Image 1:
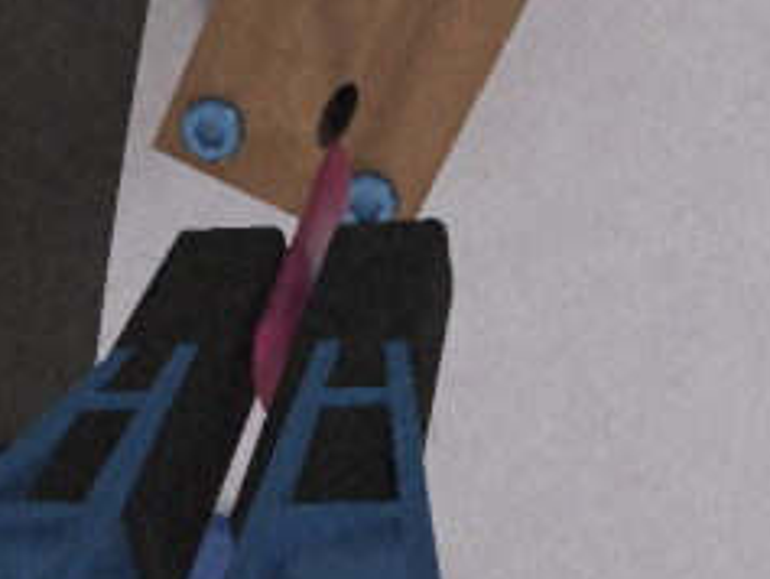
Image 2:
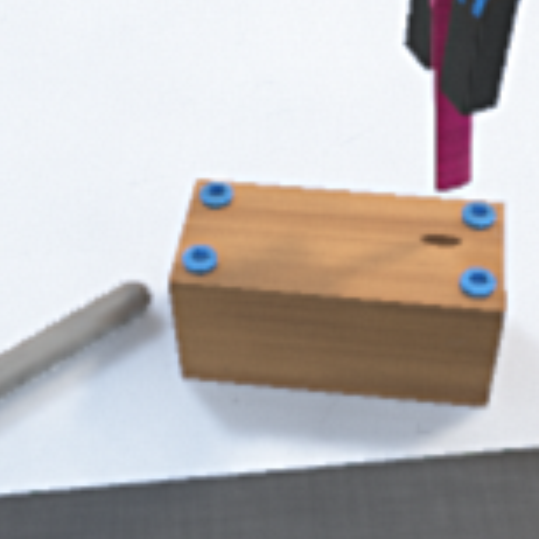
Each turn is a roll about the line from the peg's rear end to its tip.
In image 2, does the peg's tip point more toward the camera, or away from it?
Away
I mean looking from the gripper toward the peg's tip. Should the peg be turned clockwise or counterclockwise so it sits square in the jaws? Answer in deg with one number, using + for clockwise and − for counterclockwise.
-4
